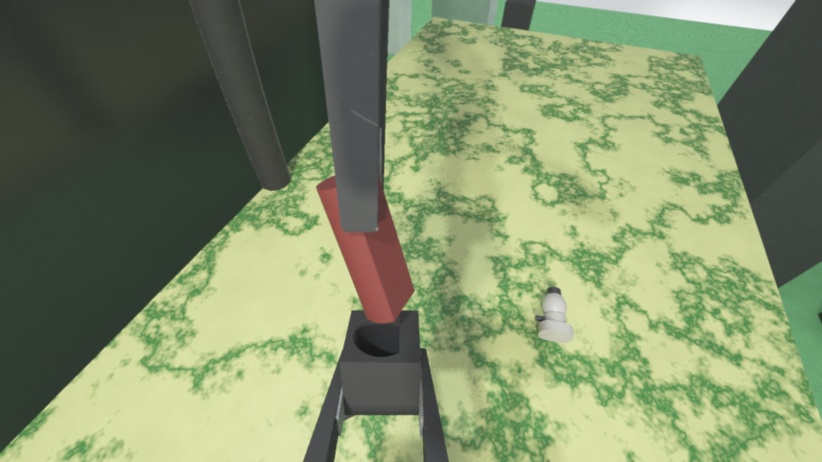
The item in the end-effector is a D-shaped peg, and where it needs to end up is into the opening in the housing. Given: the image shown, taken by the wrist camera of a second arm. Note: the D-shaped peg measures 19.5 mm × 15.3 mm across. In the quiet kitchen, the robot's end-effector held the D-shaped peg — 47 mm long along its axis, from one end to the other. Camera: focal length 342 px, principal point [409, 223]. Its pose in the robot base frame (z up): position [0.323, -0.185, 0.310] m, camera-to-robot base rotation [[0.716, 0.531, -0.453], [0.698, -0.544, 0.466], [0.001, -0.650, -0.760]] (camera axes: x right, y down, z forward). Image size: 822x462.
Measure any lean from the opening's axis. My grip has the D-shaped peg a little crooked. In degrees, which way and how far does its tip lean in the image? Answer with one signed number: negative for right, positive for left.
-16°

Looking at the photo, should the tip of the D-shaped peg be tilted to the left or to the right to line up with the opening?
To the left.

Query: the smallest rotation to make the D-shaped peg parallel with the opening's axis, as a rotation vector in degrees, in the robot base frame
[-9, 11, -7]

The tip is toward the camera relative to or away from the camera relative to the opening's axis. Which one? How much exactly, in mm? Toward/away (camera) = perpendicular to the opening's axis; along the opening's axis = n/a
Away, 5 mm

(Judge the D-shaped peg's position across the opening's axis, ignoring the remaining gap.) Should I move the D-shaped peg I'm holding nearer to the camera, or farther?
I should move it nearer.

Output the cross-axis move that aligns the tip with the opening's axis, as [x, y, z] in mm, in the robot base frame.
[1.6, -5.6, 2.4]

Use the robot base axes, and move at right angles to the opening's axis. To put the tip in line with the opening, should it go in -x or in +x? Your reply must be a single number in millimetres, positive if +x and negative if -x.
2

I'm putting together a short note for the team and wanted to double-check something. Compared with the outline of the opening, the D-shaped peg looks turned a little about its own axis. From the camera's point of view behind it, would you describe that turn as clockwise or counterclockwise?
Clockwise

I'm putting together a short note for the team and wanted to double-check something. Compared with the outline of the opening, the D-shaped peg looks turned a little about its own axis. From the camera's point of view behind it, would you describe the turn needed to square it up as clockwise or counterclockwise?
Counterclockwise

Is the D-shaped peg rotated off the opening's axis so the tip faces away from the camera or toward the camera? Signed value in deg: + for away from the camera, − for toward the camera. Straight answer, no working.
-3

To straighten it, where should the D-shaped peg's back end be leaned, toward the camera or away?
It should be leaned toward the camera.
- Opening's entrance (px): [382, 333]
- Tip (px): [391, 304]
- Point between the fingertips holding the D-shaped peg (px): [364, 220]
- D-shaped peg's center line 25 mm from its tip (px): [370, 242]
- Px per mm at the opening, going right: 2.9
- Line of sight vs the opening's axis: 48 degrees
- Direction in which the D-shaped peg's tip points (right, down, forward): [0.26, 0.89, 0.38]
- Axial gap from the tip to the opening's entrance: 8 mm
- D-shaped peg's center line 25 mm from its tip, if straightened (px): [391, 240]
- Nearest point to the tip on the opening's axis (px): [382, 314]
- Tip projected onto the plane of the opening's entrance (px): [391, 322]
